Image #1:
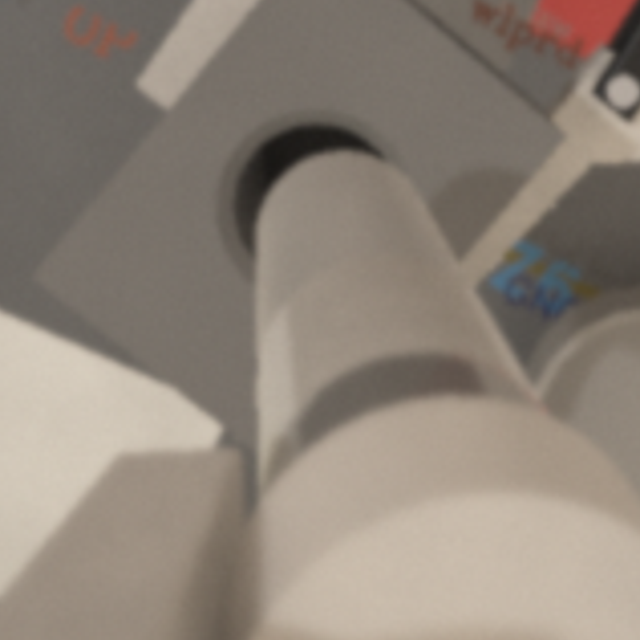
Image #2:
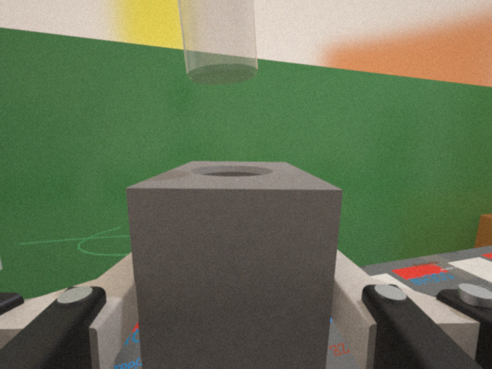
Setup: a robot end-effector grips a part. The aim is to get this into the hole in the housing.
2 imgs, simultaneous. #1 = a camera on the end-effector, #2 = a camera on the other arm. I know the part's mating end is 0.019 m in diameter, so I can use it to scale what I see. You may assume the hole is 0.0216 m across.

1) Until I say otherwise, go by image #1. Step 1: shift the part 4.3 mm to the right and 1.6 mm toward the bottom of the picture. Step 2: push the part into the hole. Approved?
No. That move goes the wrong way. Tilt the part's rear end 5° to the left, pivoting on its tip. Move the part 4.3 mm to the left and 1.6 mm toward the bottom of the picture. Then push it straight in.
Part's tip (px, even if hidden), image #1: [342, 234]
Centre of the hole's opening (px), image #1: [316, 209]
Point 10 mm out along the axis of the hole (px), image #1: [311, 223]
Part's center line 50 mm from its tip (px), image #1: [381, 371]
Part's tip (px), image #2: [223, 78]
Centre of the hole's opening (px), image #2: [232, 170]
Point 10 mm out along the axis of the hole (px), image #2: [232, 137]
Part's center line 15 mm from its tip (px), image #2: [217, 15]
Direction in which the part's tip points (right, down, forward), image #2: [0.08, 0.97, 0.23]
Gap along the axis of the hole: 25.7 mm
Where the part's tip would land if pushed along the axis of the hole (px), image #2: [223, 171]
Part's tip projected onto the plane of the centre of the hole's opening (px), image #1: [350, 196]

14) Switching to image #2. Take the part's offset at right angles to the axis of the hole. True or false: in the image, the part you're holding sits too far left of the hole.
True

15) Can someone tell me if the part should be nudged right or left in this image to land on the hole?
It should be nudged right.
